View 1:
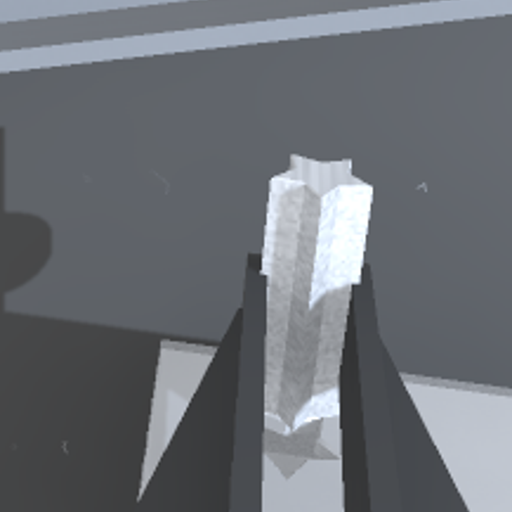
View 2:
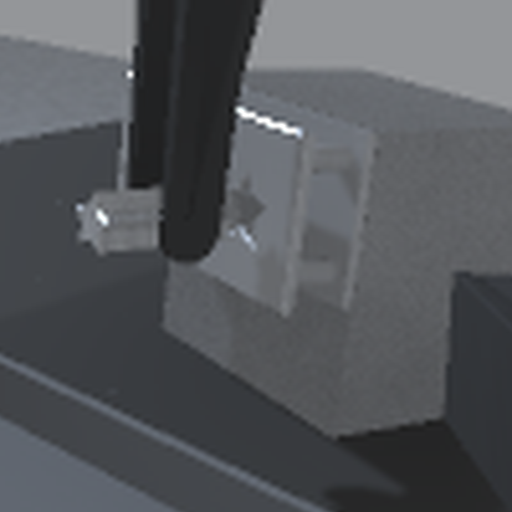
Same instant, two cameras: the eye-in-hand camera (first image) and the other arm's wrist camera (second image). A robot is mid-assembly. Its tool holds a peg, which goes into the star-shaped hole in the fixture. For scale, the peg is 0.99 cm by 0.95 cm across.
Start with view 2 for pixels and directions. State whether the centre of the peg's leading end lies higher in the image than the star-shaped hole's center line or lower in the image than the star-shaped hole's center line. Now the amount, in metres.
0.0000 m
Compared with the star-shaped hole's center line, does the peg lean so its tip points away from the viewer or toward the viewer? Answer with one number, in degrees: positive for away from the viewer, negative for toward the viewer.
3
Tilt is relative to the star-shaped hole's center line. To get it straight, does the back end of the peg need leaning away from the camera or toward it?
Away from the camera
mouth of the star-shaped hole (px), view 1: [286, 439]
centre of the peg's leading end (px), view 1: [293, 404]
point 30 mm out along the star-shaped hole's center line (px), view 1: [336, 195]
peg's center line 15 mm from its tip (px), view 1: [308, 284]
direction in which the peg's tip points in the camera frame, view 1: [-0.08, 0.85, 0.52]
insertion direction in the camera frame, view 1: [-0.14, 0.84, 0.52]
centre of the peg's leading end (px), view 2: [221, 211]
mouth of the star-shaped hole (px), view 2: [242, 209]
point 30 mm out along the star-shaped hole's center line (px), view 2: [95, 219]
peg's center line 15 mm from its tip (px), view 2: [151, 217]
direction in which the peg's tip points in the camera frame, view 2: [0.84, -0.09, 0.54]
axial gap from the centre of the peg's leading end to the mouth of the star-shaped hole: 0.0047 m
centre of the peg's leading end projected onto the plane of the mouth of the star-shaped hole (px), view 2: [242, 209]
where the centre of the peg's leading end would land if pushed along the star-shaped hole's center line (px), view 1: [286, 439]
